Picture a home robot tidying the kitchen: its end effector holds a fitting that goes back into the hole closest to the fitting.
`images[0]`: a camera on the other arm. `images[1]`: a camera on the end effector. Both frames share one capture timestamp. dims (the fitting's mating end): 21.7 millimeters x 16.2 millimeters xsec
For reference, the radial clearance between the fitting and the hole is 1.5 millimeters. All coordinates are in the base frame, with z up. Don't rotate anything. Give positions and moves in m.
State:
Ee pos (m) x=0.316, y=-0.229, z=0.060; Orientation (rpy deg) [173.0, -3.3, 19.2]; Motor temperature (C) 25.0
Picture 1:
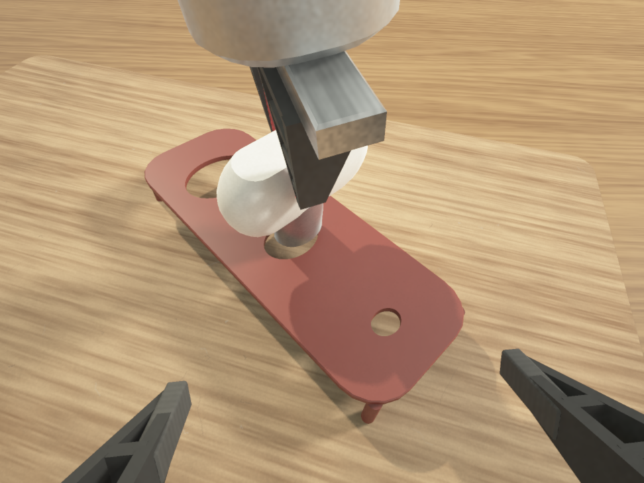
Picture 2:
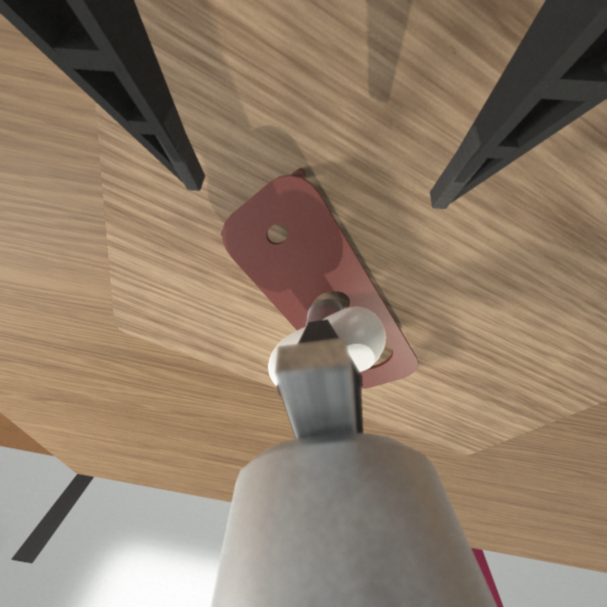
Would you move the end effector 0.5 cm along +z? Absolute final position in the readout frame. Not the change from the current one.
x=0.316, y=-0.229, z=0.065
